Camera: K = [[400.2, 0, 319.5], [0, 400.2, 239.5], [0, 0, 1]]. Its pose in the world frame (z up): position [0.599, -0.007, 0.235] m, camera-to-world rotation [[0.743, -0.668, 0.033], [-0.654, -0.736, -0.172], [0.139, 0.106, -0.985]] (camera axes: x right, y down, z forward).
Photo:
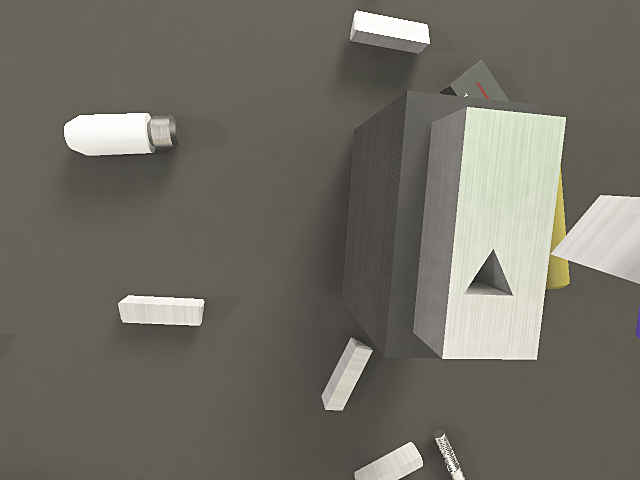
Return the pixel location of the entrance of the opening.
[490, 279]
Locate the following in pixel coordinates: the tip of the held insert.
[588, 236]
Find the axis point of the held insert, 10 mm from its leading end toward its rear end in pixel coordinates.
[621, 244]
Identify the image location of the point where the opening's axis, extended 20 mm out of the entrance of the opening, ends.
[530, 294]
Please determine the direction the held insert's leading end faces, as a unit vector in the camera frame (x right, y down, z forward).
[0.03, -0.15, 0.99]
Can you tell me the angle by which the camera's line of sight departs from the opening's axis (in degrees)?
33 degrees
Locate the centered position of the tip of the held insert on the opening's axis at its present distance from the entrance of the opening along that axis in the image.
[604, 321]
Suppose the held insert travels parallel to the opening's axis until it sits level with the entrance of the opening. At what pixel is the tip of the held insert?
[476, 223]
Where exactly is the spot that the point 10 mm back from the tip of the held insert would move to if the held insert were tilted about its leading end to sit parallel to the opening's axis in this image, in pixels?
[630, 242]
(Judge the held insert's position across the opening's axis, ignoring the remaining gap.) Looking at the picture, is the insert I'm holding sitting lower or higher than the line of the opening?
higher
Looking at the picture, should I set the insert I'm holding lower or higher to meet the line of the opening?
lower
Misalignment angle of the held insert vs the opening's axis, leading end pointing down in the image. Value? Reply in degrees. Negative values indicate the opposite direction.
-5
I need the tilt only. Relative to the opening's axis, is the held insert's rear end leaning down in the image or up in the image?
down
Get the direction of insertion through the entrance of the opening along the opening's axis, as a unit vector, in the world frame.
[0.00, 0.00, -1.00]
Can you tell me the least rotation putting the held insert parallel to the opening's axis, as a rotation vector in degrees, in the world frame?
[5, 9, 0]
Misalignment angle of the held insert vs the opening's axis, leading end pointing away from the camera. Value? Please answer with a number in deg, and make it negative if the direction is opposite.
+9
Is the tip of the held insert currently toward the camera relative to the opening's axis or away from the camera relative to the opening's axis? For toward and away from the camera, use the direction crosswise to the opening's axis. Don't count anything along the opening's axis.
toward
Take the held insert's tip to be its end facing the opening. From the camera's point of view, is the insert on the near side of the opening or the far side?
The near side.
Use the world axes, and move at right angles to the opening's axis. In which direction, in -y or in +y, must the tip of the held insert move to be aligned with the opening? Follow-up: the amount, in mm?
-y, 18 mm
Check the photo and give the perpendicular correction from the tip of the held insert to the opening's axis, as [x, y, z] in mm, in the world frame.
[-8.1, -17.7, 0.0]
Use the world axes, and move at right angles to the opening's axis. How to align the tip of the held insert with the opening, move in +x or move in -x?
-x
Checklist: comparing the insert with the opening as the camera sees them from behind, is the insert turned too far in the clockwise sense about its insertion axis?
Yes
